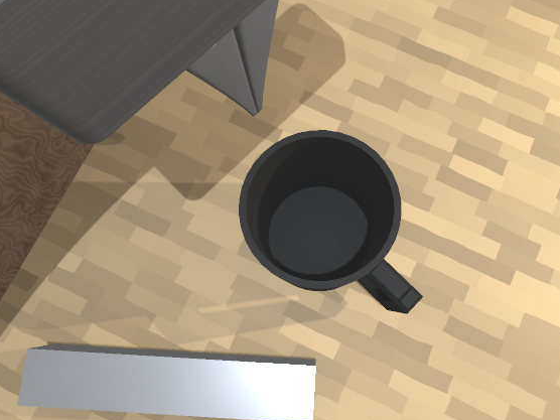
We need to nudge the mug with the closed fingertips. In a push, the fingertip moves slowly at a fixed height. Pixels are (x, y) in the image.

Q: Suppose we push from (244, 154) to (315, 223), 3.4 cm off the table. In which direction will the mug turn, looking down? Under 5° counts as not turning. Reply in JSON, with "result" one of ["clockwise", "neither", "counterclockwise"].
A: {"result": "neither"}
